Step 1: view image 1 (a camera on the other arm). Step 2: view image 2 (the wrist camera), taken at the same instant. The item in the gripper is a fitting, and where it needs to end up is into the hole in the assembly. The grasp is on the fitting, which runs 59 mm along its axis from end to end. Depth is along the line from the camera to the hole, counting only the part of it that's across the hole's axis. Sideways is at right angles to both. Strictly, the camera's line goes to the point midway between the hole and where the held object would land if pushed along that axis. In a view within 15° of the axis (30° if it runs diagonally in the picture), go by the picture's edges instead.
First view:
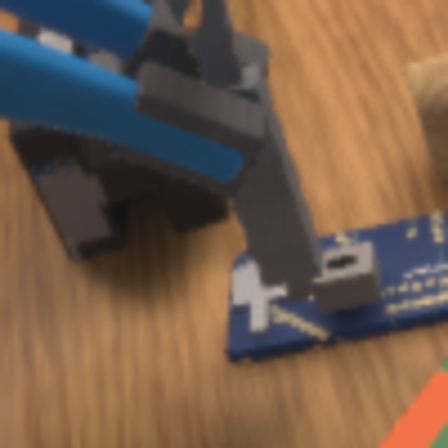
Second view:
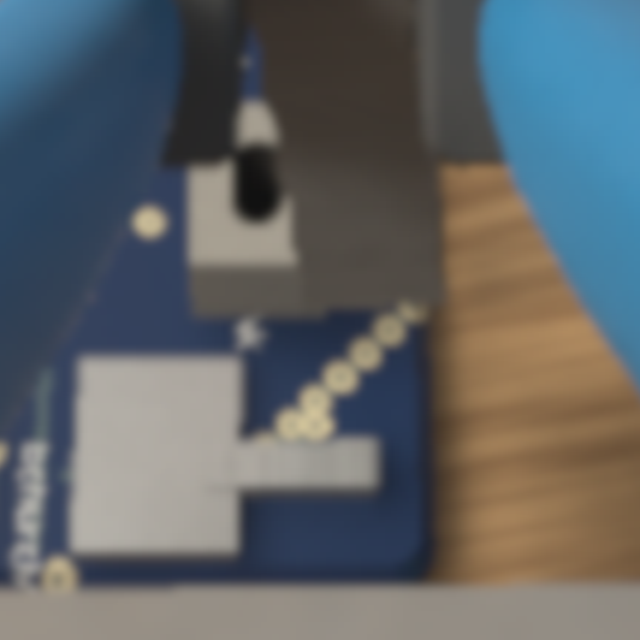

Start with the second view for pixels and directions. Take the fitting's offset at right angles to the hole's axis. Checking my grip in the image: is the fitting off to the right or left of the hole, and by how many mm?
Right, 6.7 mm
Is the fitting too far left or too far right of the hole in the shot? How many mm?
Right, 6.7 mm
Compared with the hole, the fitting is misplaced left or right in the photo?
Right
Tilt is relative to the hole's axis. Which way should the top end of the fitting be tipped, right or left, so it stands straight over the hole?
It should be tipped right.
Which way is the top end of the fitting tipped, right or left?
It's tipped left.
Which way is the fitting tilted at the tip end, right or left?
Right
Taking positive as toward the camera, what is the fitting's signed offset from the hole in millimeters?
+5.9 mm
